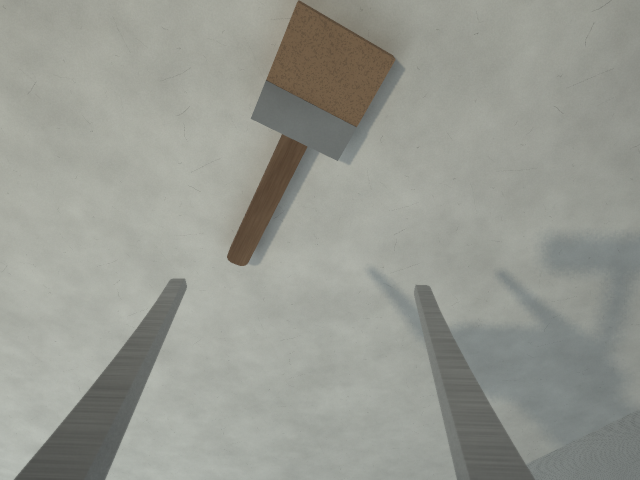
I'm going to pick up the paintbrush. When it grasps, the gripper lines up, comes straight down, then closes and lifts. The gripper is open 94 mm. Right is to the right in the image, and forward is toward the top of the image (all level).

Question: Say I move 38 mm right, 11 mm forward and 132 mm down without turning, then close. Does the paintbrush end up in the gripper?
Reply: No.

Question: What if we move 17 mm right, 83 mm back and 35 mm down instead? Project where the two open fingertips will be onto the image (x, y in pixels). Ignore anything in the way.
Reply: (258, 344) and (412, 349)

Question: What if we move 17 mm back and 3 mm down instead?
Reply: (196, 307) and (407, 313)

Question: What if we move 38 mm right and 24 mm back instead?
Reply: (280, 324) and (491, 330)

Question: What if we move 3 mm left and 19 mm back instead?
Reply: (187, 314) and (400, 320)

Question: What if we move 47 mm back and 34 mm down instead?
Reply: (222, 304) and (391, 309)

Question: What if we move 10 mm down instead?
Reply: (193, 267) and (410, 272)

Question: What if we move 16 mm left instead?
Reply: (146, 281) and (374, 287)

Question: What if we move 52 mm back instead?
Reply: (207, 361) and (399, 366)
